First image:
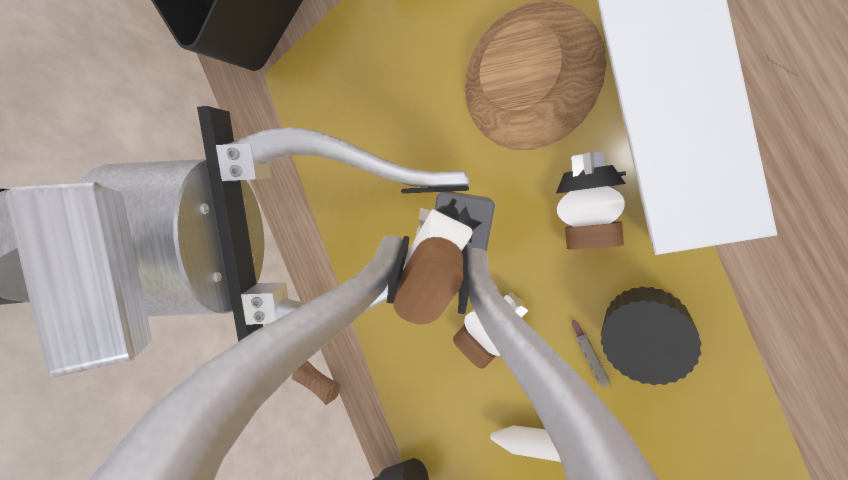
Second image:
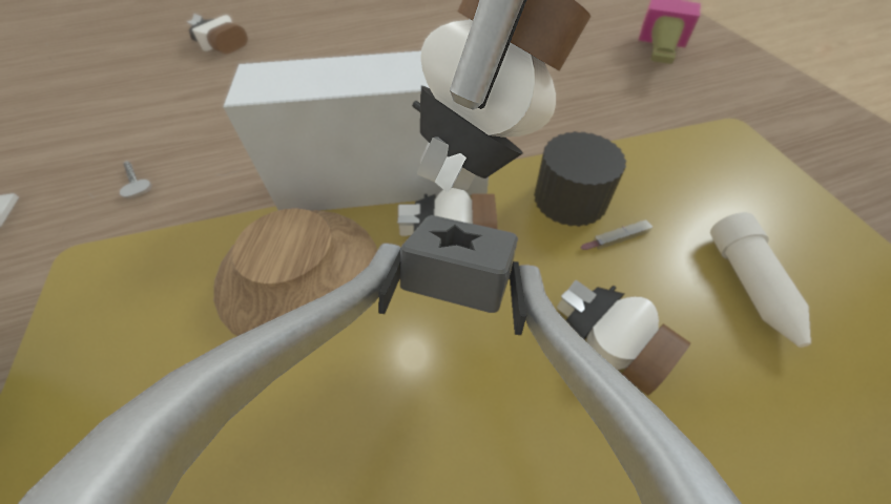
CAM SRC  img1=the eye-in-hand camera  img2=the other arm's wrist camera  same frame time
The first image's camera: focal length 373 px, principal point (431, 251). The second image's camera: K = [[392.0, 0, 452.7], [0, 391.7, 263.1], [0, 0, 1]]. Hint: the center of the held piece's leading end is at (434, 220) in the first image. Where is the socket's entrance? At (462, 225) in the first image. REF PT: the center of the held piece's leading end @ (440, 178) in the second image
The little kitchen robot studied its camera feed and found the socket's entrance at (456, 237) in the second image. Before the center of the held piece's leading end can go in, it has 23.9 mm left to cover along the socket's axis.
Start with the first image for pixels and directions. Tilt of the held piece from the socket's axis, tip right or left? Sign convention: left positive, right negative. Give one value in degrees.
1.9

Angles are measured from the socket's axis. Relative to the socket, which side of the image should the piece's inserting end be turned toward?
Right

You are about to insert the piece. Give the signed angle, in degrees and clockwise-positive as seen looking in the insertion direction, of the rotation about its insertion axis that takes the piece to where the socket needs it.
-20.3°

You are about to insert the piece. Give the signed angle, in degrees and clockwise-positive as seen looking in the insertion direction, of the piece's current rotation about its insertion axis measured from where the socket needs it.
+20.3°

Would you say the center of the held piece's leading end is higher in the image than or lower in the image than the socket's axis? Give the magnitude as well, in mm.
higher, 6 mm

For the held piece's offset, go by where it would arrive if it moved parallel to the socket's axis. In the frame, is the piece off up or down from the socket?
up

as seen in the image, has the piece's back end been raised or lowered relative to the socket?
it's been lowered.

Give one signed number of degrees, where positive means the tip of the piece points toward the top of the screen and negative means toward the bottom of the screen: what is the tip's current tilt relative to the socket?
20.0
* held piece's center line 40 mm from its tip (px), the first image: (429, 274)
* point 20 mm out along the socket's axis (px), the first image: (462, 232)
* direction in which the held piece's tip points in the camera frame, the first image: [0.05, -0.54, 0.84]
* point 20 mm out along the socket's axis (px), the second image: (463, 181)
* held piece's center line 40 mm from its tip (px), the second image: (512, 31)
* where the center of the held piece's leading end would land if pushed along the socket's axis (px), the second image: (433, 251)
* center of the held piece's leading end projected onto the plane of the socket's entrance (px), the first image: (438, 213)

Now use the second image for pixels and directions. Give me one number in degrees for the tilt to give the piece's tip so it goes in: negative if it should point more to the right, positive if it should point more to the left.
-20.1°

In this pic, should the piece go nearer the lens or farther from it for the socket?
Farther

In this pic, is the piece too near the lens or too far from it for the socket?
Too near
